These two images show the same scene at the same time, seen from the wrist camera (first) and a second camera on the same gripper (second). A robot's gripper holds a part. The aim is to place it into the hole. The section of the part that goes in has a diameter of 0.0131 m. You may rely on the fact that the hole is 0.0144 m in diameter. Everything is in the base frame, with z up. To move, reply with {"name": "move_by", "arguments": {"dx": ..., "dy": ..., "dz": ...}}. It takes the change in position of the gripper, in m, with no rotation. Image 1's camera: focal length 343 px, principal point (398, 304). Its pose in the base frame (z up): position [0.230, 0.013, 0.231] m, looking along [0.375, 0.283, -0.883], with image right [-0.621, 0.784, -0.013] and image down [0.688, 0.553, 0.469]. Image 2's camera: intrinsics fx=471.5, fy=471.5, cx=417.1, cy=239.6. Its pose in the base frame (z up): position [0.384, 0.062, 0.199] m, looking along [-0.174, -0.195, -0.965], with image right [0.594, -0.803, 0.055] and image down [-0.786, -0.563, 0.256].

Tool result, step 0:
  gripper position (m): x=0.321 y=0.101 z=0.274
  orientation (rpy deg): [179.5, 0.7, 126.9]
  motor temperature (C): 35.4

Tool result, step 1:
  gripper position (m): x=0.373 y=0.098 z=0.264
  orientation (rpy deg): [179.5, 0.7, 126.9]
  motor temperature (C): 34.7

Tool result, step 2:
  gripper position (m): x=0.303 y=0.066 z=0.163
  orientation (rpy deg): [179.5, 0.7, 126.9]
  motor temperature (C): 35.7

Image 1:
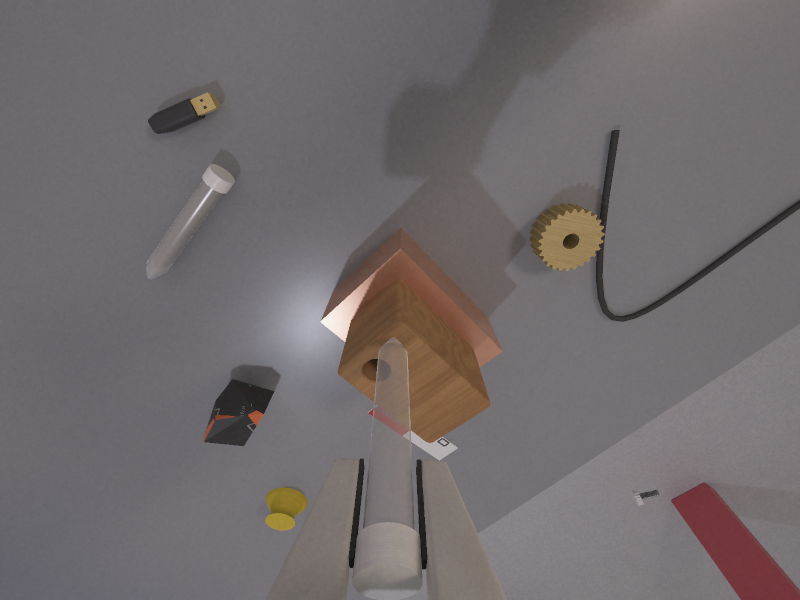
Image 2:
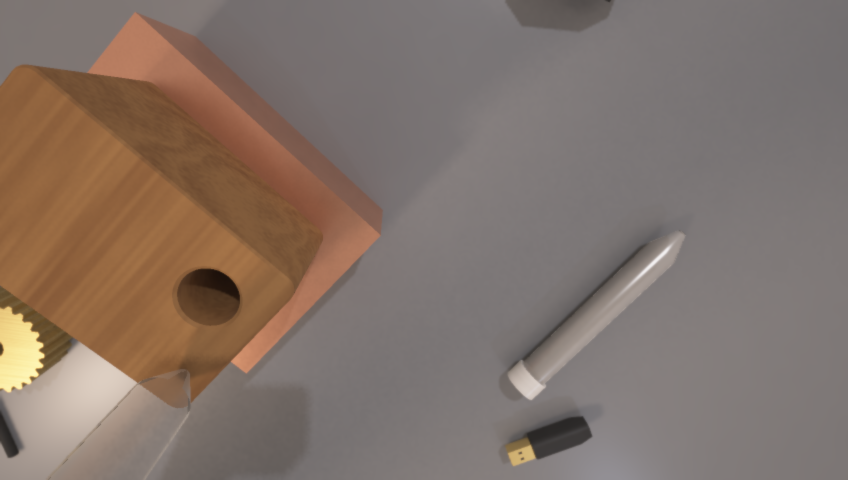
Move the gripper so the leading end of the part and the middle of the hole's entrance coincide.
{"name": "move_by", "arguments": {"dx": 0.020, "dy": 0.005, "dz": 0.000}}
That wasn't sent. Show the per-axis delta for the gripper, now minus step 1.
x=-0.070 y=-0.032 z=-0.101
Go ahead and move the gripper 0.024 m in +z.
{"name": "move_by", "arguments": {"dx": 0.000, "dy": 0.000, "dz": 0.024}}
